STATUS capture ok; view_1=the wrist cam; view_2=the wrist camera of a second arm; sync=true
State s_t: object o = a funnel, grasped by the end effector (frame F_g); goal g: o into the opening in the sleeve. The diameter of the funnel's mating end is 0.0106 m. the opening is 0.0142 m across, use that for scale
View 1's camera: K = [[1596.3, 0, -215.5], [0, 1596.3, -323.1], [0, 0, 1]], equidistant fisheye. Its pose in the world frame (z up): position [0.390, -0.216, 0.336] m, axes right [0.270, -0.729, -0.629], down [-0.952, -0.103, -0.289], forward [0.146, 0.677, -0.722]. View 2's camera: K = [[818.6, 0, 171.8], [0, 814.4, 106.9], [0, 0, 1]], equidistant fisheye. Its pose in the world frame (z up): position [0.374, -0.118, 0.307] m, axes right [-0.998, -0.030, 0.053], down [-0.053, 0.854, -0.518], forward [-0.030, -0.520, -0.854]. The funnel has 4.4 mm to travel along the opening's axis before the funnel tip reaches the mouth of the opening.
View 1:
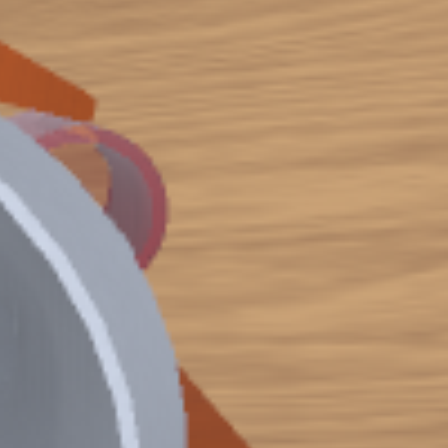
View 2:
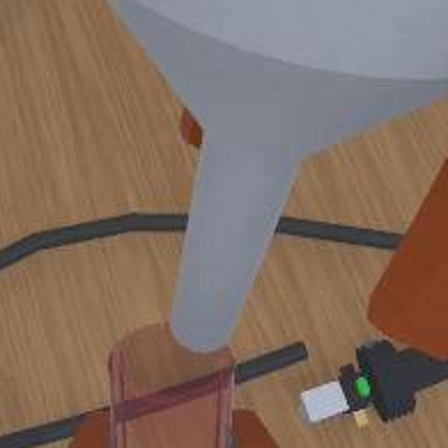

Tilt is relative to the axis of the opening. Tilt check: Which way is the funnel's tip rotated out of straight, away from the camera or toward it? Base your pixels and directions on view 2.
The tip is rotated 21° away from the camera.

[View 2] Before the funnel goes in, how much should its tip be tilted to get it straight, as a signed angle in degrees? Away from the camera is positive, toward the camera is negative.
-21°

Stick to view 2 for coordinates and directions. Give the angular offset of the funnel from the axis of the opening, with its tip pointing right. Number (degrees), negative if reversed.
-7

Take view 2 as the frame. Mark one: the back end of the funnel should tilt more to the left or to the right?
left

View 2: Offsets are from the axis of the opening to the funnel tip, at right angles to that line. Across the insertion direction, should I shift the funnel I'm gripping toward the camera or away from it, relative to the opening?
I should shift it toward the camera.

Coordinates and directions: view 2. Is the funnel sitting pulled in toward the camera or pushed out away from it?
Pushed out away from the camera, 1.8 mm.
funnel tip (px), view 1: (91, 265)
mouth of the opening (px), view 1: (80, 214)
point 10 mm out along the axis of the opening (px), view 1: (94, 226)
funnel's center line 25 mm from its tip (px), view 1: (12, 313)
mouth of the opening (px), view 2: (171, 358)
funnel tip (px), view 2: (201, 325)
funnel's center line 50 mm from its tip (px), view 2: (283, 33)
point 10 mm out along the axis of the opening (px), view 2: (171, 299)
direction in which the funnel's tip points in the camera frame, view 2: [-0.12, 0.72, 0.68]
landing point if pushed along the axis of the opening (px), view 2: (200, 350)
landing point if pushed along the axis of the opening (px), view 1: (85, 258)

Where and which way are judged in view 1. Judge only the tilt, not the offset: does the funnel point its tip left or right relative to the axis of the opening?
right

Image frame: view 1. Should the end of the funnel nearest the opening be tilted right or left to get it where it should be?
left

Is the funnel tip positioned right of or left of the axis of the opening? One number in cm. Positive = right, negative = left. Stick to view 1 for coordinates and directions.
0.05

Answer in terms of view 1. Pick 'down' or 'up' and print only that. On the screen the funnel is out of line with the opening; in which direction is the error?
down

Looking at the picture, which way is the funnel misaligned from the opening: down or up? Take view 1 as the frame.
Down
